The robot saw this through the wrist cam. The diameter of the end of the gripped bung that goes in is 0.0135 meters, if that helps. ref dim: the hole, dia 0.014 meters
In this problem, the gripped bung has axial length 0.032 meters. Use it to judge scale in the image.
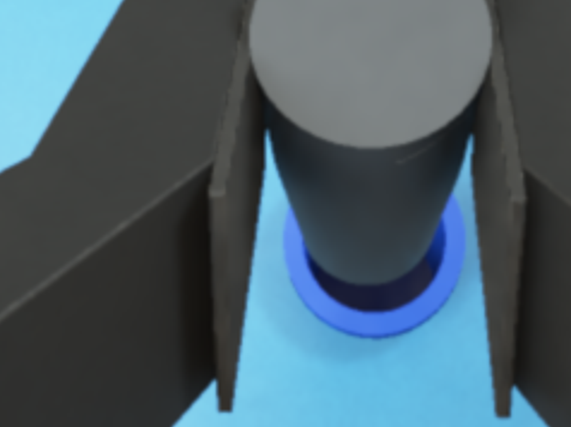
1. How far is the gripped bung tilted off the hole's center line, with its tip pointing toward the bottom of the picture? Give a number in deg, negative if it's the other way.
7
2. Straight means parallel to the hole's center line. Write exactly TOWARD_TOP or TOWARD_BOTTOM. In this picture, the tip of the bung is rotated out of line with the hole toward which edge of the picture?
TOWARD_BOTTOM
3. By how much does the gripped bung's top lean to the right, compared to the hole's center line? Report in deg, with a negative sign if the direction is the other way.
1
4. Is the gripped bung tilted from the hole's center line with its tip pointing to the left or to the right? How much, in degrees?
Left, 1°
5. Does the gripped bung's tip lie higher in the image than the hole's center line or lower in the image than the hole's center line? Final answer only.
Lower
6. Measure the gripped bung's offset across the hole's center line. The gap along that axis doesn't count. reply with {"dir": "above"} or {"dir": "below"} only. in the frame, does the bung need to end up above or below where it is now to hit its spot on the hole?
{"dir": "above"}
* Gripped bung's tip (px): (367, 215)
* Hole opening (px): (374, 237)
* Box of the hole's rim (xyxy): [302, 165, 445, 313]
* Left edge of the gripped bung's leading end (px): (299, 214)
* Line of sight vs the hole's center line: 10°
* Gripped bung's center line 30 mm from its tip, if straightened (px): (363, 111)
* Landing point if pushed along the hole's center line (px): (369, 268)
